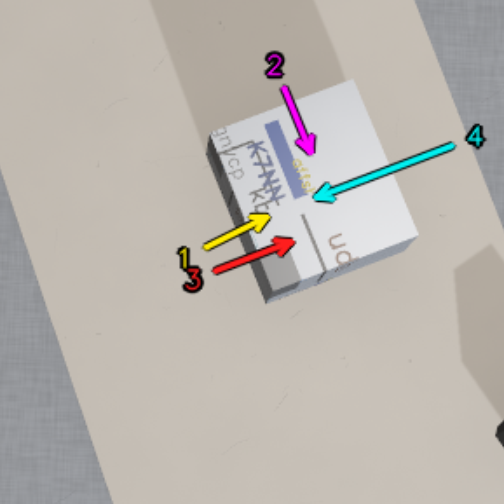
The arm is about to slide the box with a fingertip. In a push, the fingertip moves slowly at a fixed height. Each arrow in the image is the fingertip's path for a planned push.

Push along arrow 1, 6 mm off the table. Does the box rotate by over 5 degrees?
No
